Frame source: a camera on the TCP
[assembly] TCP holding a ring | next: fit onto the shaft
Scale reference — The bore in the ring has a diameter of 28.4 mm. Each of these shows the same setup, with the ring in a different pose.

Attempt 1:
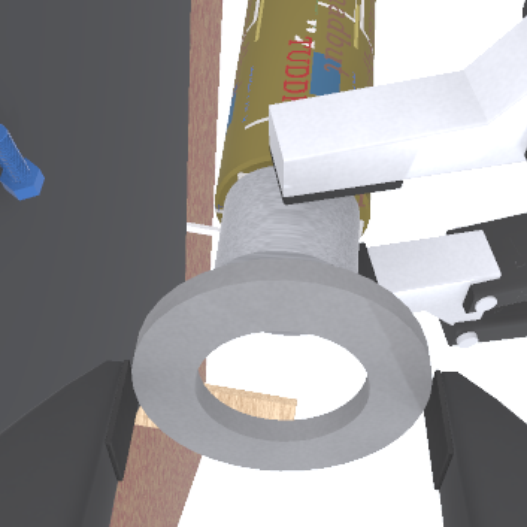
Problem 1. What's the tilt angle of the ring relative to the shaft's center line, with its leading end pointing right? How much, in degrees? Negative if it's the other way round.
-3
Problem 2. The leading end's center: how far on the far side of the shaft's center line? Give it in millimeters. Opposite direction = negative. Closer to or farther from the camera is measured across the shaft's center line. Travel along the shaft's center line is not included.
+6.0
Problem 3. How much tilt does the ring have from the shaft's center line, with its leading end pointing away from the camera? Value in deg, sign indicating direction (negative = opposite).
+12
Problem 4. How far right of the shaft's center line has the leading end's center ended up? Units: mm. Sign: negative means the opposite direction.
+1.0
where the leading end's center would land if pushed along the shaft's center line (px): [287, 317]
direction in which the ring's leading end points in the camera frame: [0.01, -0.77, 0.64]
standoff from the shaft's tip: 10.4 mm

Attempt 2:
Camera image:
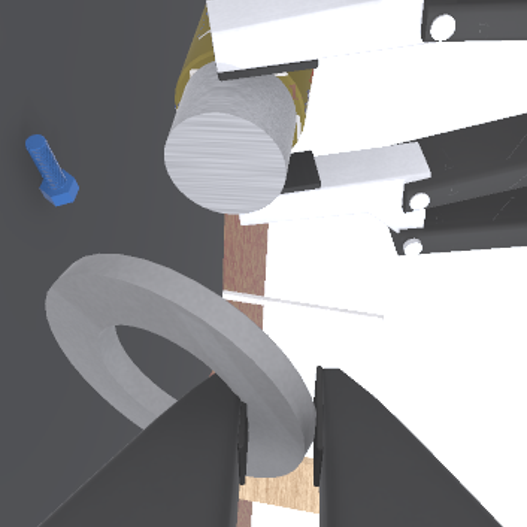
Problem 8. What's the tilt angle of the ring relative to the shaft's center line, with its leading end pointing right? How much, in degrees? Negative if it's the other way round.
+20
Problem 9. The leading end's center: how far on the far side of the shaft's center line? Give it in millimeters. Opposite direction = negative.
+4.0
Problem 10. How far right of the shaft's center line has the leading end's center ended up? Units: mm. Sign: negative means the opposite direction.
+2.4
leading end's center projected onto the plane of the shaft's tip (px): [233, 185]
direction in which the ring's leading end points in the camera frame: [0.45, -0.74, 0.50]
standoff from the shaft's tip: 45.0 mm

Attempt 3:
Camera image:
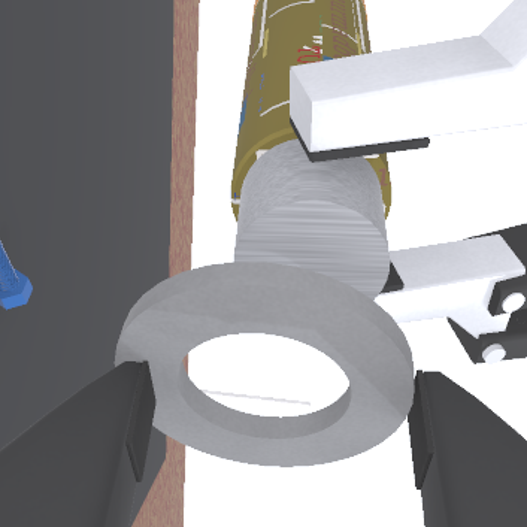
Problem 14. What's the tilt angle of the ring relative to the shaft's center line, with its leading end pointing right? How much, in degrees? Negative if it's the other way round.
+4
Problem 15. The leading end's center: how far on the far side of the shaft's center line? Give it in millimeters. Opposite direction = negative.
+16.4
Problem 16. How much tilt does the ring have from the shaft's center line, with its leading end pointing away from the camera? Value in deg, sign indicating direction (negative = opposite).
-4
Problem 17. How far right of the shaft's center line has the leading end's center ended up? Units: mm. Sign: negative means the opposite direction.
-6.7
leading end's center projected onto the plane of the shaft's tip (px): [268, 341]
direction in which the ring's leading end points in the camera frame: [0.08, -0.79, 0.60]
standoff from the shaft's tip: 6.3 mm

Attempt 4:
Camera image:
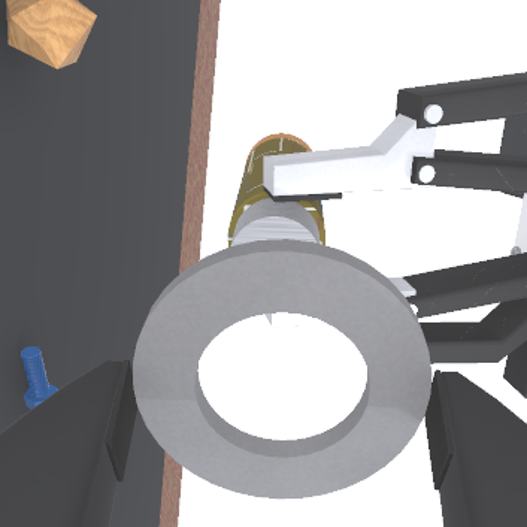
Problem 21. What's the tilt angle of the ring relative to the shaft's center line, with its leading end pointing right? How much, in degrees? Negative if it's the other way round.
0
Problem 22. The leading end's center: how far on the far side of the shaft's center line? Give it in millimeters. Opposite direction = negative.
-6.3
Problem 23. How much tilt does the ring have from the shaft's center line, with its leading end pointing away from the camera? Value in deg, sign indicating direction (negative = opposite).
-4
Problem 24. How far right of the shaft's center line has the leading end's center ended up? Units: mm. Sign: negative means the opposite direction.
+2.8
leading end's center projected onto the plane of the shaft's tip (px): [287, 239]
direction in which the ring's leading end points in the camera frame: [0.00, -0.56, 0.83]
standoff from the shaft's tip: 69.3 mm

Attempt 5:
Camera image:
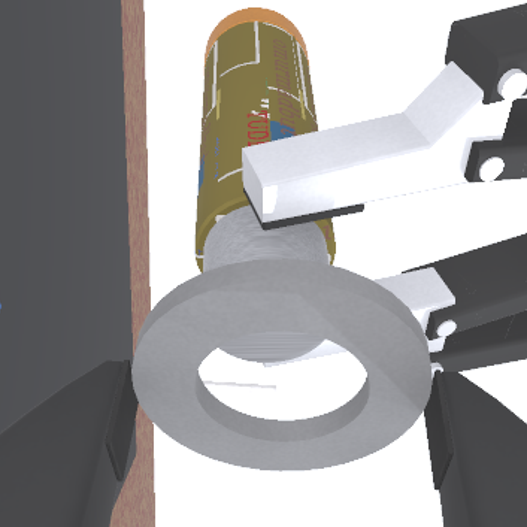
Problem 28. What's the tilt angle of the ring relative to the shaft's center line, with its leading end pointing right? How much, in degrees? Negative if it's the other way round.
+4
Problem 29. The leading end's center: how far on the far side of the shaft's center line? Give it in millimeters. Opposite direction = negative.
-0.9
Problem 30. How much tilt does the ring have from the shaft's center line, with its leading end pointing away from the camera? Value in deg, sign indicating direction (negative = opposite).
0
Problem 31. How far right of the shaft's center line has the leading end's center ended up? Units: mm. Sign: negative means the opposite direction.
+2.0
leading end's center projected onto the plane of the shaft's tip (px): [279, 314]
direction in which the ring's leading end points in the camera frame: [0.01, -0.77, 0.64]
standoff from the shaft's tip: 13.1 mm

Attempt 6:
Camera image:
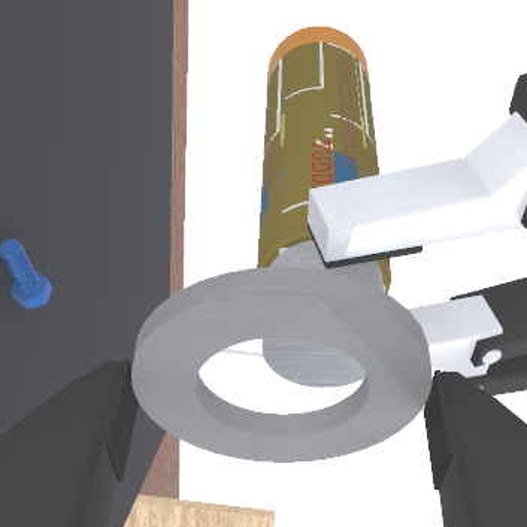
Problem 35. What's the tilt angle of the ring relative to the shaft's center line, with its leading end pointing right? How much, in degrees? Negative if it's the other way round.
0
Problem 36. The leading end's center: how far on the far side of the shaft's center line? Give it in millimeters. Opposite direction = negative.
-10.6
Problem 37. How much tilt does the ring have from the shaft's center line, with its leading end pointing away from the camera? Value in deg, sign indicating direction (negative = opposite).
-2
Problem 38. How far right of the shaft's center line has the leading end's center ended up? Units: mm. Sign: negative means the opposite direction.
-7.6
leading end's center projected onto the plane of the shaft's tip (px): [284, 311]
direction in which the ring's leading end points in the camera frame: [0.00, -0.82, 0.58]
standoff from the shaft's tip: 13.0 mm

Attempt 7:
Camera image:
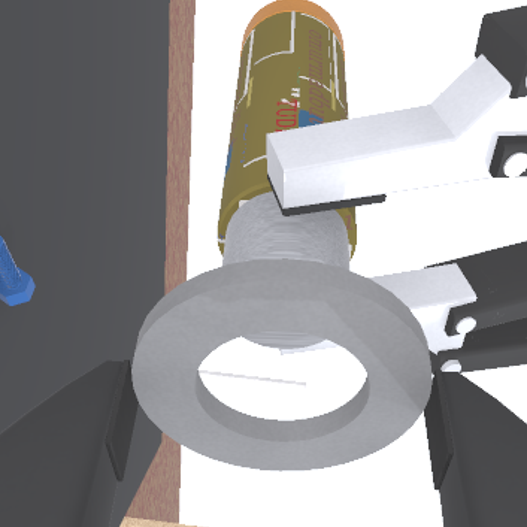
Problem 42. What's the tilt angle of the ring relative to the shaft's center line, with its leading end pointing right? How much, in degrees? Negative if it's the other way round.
0
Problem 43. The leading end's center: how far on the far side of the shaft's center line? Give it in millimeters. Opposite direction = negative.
0.0
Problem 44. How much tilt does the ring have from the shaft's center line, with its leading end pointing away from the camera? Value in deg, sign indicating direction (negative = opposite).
0
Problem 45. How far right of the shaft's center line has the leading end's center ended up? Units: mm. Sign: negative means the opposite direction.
0.0
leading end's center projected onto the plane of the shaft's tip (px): [285, 304]
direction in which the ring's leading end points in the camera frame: [0.01, -0.77, 0.64]
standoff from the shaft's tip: 15.6 mm

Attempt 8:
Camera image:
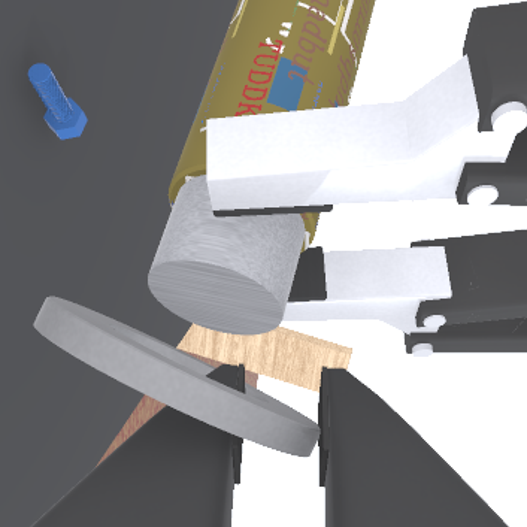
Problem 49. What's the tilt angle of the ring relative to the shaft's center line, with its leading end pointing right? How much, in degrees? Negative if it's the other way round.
+9
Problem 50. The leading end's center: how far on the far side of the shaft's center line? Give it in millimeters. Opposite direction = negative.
-2.6
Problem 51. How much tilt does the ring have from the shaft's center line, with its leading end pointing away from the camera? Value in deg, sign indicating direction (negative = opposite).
-25
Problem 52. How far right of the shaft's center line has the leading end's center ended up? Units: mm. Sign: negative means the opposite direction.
-0.7
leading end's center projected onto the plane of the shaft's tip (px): [213, 292]
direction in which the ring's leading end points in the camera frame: [0.45, -0.90, -0.01]
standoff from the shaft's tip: 13.5 mm
